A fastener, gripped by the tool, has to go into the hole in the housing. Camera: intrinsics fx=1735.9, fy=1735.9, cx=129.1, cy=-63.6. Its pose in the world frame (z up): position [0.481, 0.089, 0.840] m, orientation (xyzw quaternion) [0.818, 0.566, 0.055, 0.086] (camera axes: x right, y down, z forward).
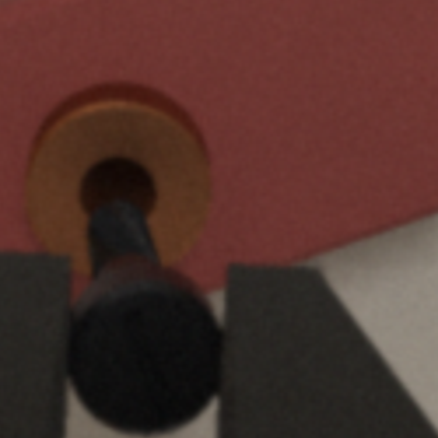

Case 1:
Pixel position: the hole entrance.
(117, 193)
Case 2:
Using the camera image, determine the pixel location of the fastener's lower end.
(117, 232)
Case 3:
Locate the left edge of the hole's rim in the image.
(78, 192)
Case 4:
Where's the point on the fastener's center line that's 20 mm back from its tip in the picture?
(131, 293)
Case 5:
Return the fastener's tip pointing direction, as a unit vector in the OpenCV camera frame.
[-0.06, -0.08, 1.00]
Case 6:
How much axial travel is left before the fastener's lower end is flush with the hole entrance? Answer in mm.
7.4 mm
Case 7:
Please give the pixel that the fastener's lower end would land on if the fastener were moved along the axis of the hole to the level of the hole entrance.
(118, 203)
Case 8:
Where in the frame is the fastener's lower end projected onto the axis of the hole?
(116, 221)
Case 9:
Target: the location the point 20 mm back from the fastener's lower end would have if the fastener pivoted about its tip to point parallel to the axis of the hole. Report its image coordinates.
(114, 323)
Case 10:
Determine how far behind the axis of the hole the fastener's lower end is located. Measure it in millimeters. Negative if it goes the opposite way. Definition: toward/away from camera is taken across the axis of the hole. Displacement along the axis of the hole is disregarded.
1.0
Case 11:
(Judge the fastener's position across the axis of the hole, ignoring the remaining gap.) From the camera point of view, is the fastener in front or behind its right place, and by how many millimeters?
Behind, 1.0 mm
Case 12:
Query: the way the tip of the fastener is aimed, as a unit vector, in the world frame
[0.09, -0.11, -0.99]
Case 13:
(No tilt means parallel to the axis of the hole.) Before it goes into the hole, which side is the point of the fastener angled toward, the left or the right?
It's angled toward the left.
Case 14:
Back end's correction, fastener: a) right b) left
b
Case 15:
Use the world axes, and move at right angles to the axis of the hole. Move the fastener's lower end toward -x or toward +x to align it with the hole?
-x
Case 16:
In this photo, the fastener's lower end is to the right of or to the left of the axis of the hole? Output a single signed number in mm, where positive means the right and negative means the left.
0.1
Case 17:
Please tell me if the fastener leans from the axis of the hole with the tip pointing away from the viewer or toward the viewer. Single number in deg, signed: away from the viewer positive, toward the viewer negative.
7
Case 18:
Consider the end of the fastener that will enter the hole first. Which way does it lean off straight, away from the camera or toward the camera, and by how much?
Away from the camera, 7°
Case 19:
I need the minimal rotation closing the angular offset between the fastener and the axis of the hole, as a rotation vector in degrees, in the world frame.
[6, 5, 0]
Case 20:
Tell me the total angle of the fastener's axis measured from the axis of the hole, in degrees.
8°
